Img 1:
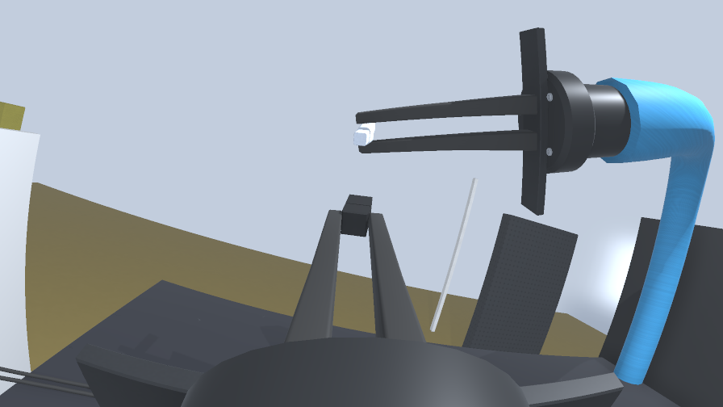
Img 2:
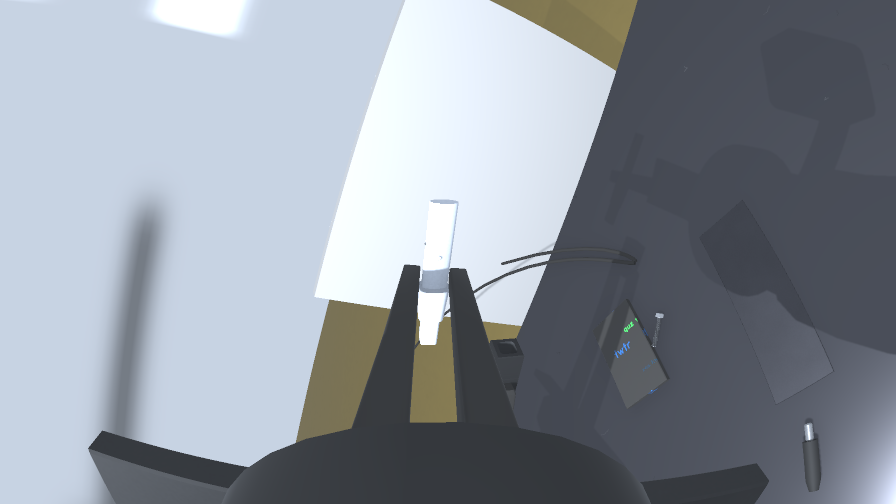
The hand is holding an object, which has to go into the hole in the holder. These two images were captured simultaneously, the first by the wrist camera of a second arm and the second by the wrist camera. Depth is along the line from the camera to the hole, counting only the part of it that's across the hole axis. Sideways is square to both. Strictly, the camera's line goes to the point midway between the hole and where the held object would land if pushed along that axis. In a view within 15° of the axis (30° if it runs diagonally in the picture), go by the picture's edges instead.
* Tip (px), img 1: (360, 139)
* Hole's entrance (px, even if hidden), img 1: (360, 206)
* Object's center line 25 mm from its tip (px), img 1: (366, 133)
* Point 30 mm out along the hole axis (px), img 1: (366, 188)
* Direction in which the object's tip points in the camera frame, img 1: [-0.15, 0.30, -0.94]
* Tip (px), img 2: (427, 339)
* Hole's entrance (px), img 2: (507, 347)
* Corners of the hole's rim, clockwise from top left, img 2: (496, 342), (513, 341), (518, 352), (501, 354)
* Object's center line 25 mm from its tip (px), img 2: (433, 290)
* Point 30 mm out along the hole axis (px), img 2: (519, 290)
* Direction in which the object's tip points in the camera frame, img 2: [-0.11, 0.86, 0.51]
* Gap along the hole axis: 4.5 mm
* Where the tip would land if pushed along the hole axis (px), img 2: (427, 347)
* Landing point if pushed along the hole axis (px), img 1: (359, 140)
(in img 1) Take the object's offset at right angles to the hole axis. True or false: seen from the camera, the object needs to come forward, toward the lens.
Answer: False
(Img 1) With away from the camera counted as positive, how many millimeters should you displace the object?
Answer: 31.1 mm
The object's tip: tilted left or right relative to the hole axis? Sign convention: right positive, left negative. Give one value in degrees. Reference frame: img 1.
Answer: -2
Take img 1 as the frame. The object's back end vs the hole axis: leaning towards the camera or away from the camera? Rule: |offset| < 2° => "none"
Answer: none
